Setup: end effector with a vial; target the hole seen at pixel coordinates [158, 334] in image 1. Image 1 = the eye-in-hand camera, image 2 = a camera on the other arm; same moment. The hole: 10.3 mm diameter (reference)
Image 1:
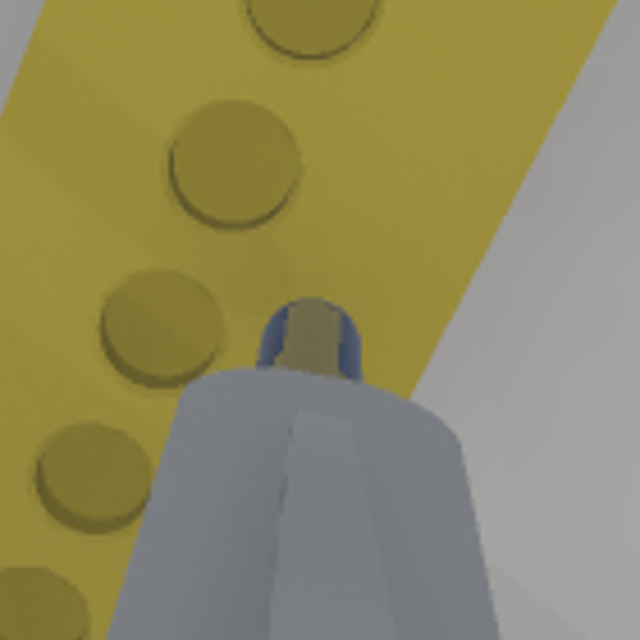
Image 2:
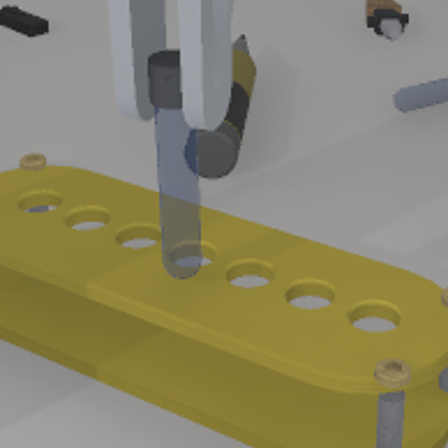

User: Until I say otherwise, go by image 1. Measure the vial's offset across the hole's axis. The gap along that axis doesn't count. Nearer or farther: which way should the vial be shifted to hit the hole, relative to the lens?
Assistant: Farther

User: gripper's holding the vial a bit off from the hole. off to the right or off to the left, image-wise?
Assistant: to the right

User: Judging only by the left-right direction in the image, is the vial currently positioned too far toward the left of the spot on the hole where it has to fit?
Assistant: No
